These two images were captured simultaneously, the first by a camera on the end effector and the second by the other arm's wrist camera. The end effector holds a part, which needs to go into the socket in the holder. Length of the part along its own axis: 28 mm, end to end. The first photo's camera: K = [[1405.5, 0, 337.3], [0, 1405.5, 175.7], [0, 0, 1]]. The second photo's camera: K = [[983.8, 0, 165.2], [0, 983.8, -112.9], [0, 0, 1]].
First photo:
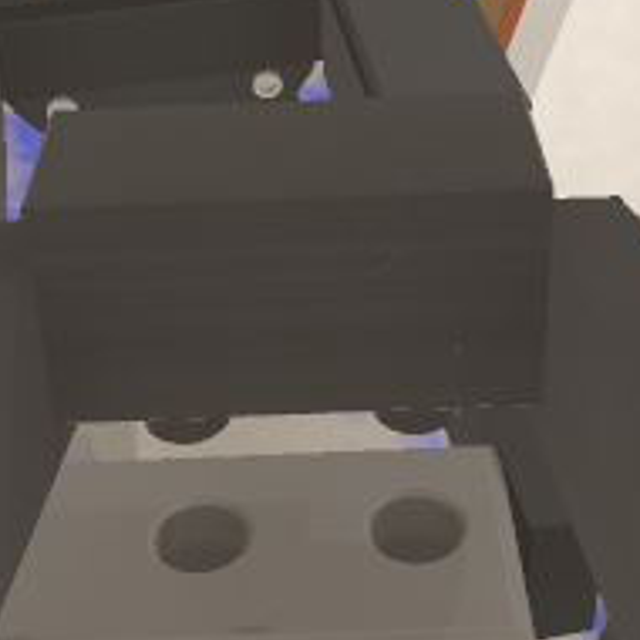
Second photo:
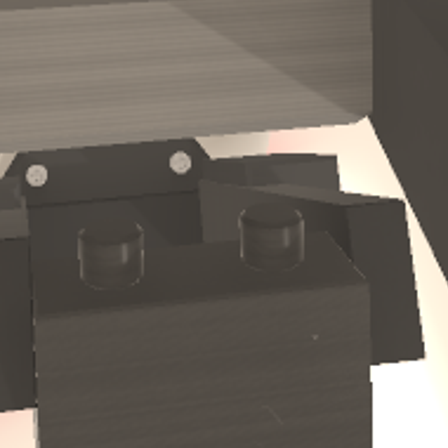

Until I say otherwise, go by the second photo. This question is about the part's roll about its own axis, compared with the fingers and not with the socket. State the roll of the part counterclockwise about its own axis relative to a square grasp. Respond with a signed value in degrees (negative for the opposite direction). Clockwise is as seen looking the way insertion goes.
0

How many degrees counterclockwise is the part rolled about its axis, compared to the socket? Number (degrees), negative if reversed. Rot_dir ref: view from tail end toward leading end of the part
0
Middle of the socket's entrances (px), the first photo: (308, 529)
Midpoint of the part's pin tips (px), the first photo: (302, 415)
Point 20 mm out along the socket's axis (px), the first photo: (299, 358)
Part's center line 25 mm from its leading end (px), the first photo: (289, 172)
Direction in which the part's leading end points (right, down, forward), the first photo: [0.03, 0.87, 0.50]
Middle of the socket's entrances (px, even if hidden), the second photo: (187, 111)
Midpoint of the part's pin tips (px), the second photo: (191, 220)
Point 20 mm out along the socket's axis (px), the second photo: (193, 269)
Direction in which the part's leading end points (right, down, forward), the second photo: [-0.04, -1.00, -0.05]
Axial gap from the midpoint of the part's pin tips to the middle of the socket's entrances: 13.7 mm
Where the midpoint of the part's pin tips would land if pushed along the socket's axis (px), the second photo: (187, 111)
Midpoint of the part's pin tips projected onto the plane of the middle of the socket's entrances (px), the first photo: (308, 529)
